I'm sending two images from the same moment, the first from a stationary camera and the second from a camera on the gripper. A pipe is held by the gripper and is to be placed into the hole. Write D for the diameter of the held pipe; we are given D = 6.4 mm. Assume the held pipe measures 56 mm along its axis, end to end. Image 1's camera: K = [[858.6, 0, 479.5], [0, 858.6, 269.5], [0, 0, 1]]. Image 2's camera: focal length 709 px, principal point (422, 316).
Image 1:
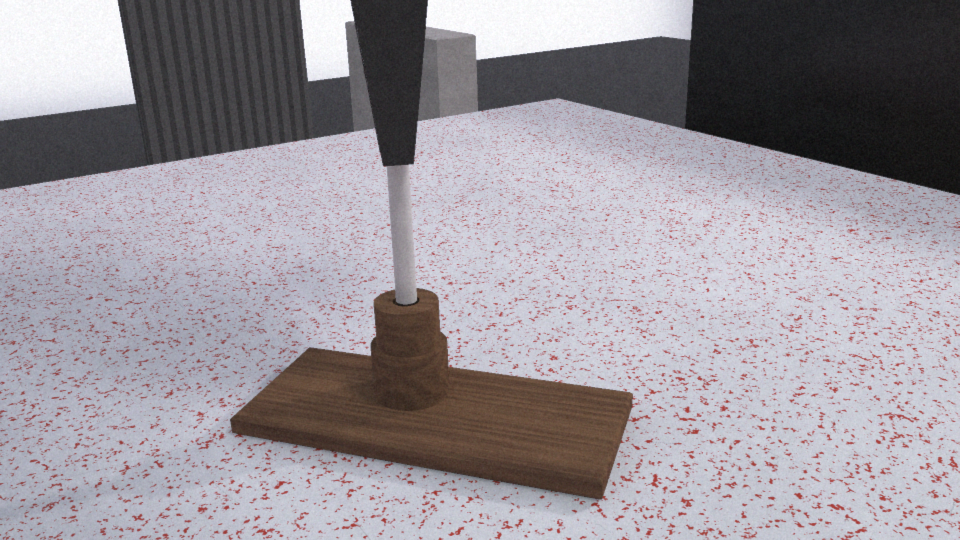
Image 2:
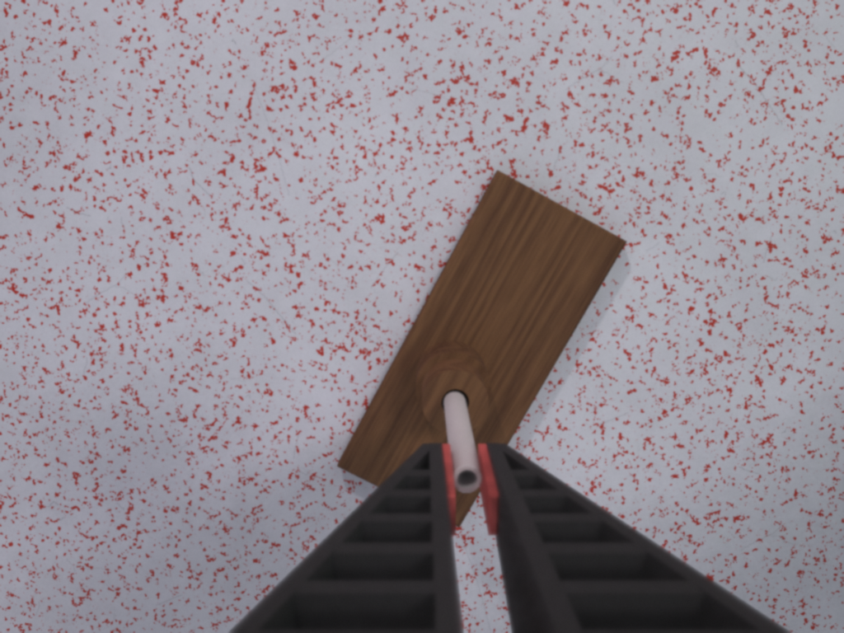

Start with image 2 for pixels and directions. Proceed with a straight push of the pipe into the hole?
Yes. It's lined up and straight, so push it straight in.
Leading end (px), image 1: (406, 299)
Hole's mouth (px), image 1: (406, 300)
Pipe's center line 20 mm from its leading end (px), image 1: (402, 237)
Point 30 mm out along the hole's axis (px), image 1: (399, 206)
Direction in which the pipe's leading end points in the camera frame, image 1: [0.03, 0.92, 0.38]
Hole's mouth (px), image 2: (455, 402)
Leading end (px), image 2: (454, 402)
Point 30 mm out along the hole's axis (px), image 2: (460, 438)
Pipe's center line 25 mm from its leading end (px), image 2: (459, 430)
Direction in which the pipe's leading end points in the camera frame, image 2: [0.00, -0.18, 0.98]
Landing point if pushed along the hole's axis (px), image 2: (454, 402)
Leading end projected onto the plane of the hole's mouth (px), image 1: (406, 300)
